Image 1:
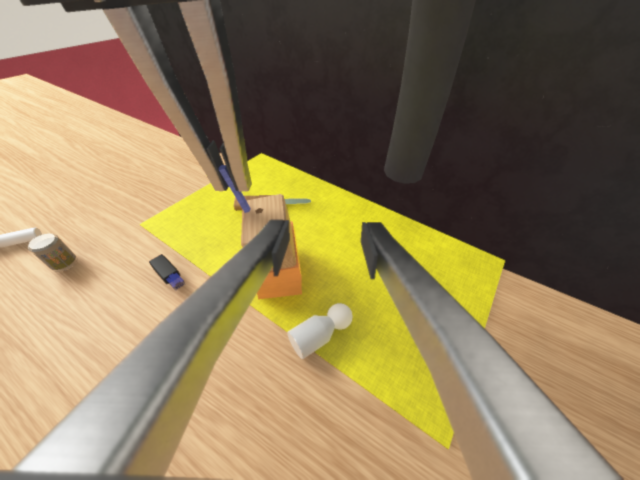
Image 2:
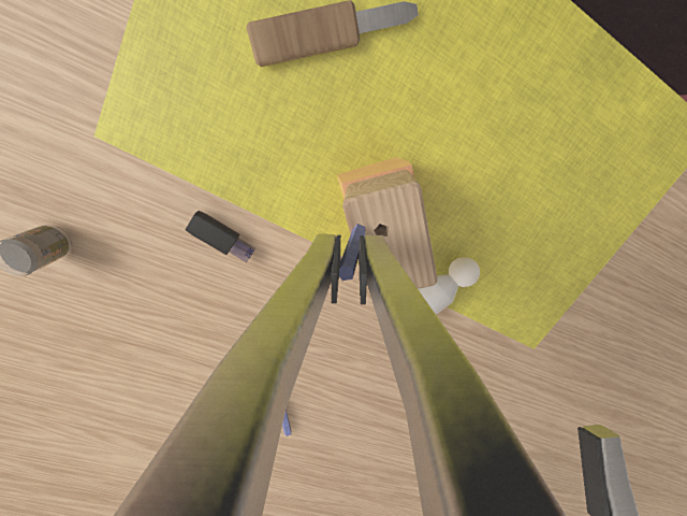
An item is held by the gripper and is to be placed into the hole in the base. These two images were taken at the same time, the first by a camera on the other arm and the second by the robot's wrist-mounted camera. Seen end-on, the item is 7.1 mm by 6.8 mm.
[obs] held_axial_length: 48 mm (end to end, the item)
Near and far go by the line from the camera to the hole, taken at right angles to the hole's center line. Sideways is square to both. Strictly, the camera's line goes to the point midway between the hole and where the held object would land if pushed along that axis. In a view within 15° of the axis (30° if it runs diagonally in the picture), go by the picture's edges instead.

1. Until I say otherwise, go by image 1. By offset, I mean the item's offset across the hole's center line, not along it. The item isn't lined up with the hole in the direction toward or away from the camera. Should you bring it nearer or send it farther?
Nearer
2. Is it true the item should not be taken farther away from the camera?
Yes
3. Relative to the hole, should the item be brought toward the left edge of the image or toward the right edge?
It should be brought toward the right edge.
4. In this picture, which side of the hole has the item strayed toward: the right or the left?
It has strayed toward the left.
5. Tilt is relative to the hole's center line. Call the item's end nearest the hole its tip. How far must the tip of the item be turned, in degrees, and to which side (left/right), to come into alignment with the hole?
6 degrees, left
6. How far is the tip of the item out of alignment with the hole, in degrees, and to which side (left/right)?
6 degrees, right
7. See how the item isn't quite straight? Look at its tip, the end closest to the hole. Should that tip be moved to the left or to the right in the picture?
Left
